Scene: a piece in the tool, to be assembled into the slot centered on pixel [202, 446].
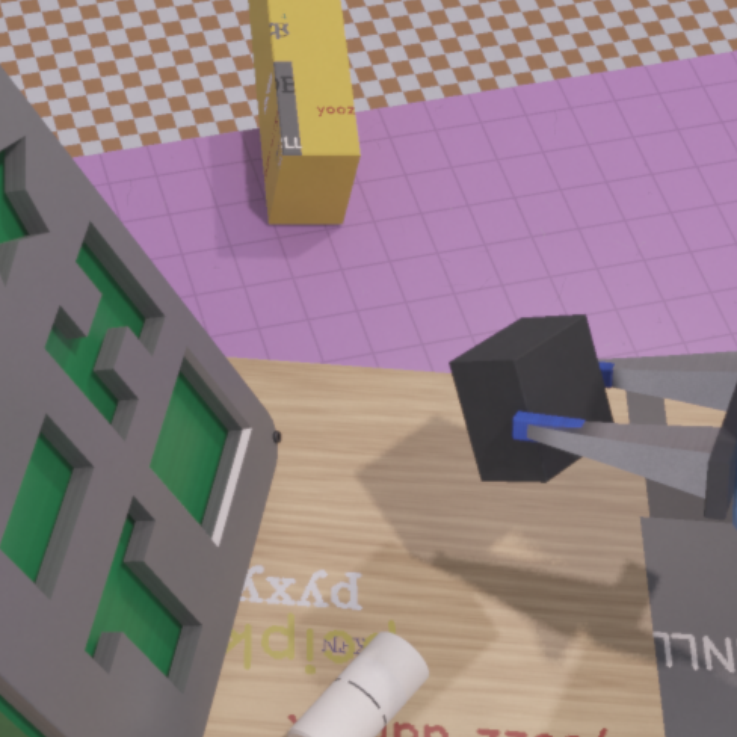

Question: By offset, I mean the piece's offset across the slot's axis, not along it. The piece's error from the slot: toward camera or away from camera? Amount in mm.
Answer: Away from camera, 37.9 mm.
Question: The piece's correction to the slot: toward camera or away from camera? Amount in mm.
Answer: Toward camera, 37.9 mm.
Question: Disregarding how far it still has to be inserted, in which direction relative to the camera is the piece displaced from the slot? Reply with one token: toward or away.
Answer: away
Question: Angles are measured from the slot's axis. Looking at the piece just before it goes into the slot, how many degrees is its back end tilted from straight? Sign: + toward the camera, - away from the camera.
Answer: +15°
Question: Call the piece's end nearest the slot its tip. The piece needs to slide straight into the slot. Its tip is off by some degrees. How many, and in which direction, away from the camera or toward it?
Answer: 15 degrees, away from the camera.
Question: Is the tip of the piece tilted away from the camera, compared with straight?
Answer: Yes
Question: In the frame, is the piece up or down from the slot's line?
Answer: It's up from the line in the frame.
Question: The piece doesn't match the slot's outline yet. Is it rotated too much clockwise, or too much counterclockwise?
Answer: It's rotated too much clockwise.
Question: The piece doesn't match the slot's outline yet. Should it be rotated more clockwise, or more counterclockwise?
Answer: It should be rotated more counterclockwise.
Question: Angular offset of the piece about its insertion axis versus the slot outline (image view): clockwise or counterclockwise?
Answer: clockwise
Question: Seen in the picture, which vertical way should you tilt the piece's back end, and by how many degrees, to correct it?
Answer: Up, 3°
